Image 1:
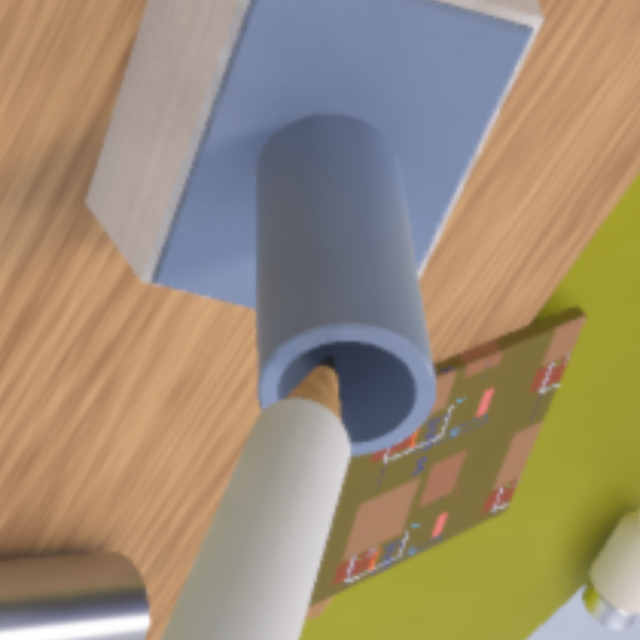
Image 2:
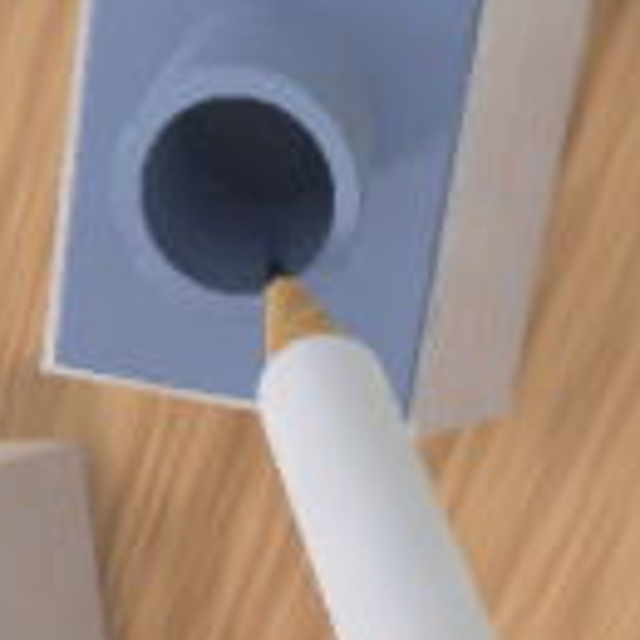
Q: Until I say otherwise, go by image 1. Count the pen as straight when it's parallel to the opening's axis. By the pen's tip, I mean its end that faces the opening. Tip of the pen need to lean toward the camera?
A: Yes

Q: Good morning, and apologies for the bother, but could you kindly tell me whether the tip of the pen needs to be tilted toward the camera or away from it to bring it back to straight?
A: Toward

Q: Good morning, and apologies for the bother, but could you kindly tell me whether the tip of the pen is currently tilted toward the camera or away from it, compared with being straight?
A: Away

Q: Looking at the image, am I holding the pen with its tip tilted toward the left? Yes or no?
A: No

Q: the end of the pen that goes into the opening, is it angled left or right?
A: right

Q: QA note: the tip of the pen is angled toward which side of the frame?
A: Right

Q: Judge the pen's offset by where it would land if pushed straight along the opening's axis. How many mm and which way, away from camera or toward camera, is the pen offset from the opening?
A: 5.9 mm toward the camera.

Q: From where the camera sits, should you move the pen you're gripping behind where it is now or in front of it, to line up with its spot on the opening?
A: Behind

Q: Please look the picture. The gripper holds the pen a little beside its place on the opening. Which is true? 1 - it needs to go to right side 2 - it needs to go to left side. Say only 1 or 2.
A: 1

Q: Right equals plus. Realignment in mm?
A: 1.6 mm
